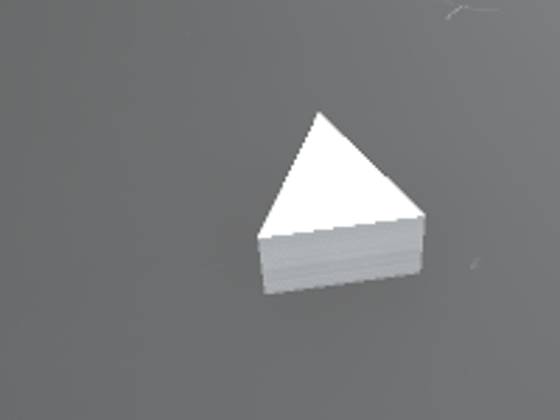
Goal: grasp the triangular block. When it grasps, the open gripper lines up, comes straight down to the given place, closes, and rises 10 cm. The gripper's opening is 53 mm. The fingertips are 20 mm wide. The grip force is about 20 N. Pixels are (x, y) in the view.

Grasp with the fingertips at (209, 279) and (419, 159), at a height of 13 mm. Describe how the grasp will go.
It's held firmly, and lifts cleanly.
